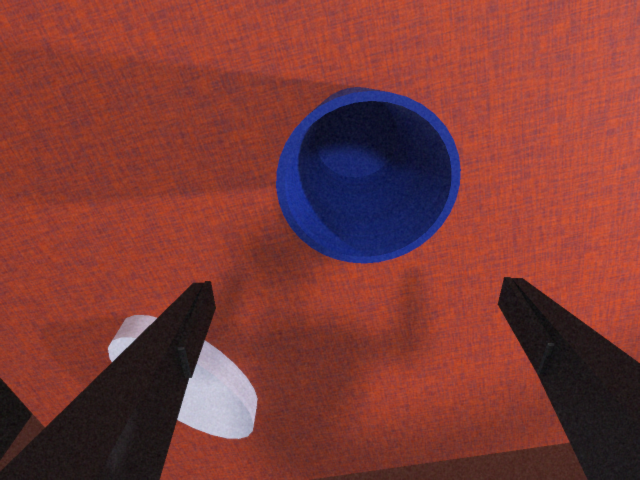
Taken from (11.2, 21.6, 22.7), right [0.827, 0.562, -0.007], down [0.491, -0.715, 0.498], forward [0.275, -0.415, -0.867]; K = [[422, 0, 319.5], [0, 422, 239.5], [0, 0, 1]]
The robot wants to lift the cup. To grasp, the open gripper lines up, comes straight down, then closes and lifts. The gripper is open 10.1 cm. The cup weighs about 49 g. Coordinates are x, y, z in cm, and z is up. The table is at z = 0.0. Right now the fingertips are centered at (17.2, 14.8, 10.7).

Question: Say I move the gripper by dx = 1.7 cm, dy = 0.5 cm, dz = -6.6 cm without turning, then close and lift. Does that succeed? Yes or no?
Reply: No

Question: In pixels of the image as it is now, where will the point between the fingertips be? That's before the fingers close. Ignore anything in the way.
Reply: (381, 220)
